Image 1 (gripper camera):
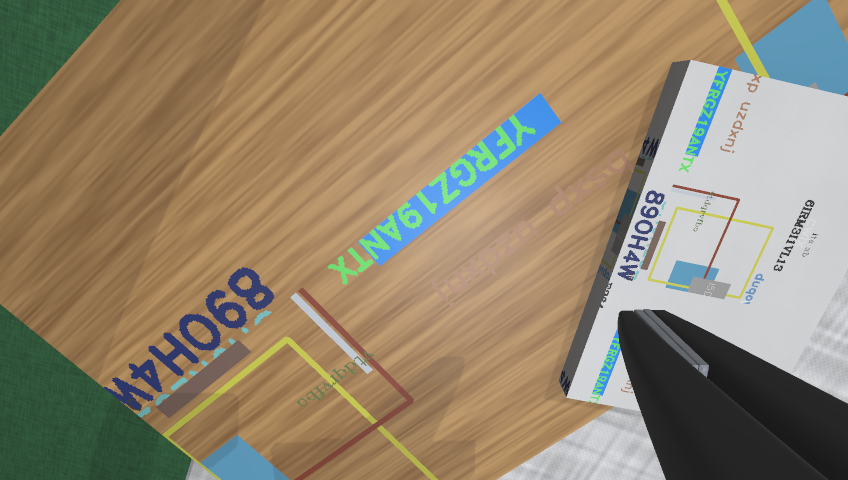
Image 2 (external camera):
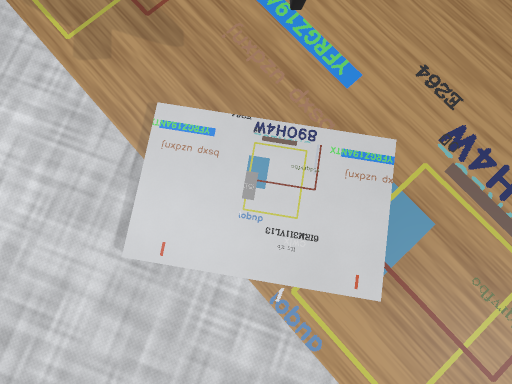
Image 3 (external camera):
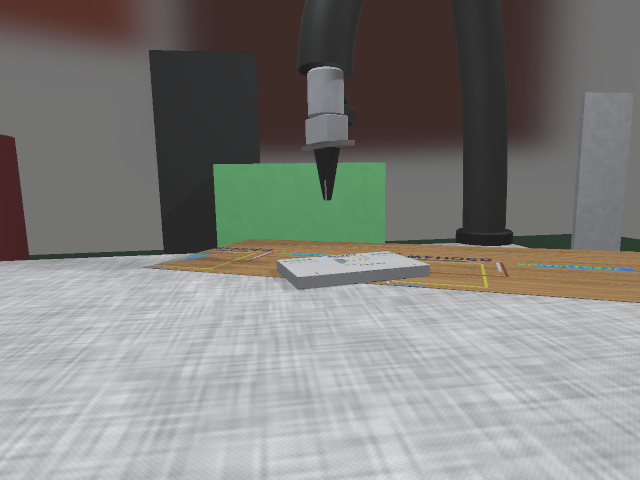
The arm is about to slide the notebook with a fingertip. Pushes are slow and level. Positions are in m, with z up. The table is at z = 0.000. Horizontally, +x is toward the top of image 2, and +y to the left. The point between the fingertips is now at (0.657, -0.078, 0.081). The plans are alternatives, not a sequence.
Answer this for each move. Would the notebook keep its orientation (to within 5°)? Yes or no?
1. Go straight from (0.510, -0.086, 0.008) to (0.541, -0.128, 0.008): No
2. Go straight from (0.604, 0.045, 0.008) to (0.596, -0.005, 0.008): Yes
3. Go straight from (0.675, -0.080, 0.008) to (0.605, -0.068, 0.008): Yes
